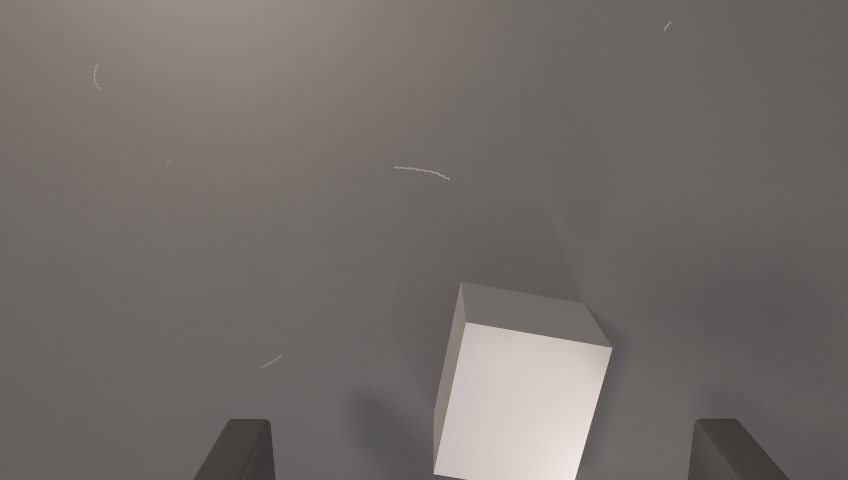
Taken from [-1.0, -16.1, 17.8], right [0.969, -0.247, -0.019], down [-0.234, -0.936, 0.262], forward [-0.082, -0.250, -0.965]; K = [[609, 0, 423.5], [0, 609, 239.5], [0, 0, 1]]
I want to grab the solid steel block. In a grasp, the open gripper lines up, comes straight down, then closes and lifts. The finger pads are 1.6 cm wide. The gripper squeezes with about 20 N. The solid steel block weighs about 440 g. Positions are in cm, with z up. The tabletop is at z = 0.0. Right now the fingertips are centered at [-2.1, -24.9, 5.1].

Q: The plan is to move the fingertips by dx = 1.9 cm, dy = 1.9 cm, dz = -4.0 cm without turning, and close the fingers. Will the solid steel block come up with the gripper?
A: Yes

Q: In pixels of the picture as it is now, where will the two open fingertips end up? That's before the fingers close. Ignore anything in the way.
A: [350, 303] and [690, 301]

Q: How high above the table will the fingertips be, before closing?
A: 1.1 cm

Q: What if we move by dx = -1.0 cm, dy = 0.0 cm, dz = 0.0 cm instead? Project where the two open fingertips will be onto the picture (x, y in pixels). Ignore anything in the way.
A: [233, 462] and [646, 462]
